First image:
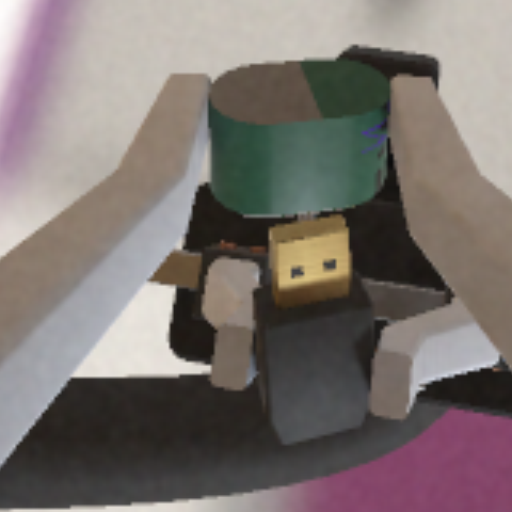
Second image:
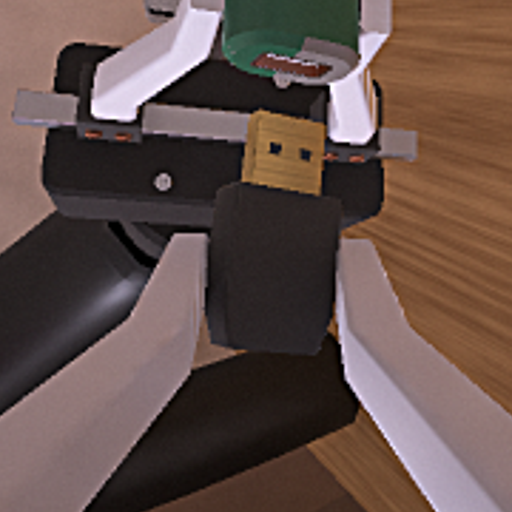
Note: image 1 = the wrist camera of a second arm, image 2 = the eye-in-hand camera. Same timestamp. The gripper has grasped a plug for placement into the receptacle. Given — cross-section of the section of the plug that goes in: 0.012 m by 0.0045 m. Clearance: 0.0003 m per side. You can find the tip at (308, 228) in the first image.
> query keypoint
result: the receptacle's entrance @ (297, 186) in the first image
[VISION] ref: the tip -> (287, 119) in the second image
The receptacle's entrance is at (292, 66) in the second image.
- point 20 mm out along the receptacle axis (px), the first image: (294, 295)
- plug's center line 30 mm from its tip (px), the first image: (315, 389)
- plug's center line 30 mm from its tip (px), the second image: (267, 311)
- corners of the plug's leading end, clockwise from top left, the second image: (248, 114), (259, 108), (327, 124), (313, 129)
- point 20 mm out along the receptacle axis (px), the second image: (291, 175)
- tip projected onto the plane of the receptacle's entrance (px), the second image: (288, 50)
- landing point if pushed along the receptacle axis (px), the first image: (311, 161)
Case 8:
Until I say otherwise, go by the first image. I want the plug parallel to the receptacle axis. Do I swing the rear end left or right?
left
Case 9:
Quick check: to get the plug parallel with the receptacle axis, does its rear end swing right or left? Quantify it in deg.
left, 4°
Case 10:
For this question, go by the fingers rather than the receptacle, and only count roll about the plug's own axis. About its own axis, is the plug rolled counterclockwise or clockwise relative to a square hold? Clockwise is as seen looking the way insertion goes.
clockwise
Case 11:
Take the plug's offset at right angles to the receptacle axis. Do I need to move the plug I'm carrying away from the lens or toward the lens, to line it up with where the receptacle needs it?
I need to move it toward the lens.
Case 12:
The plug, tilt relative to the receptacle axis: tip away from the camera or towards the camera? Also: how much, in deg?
away, 7°
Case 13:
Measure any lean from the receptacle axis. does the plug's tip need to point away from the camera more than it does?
no
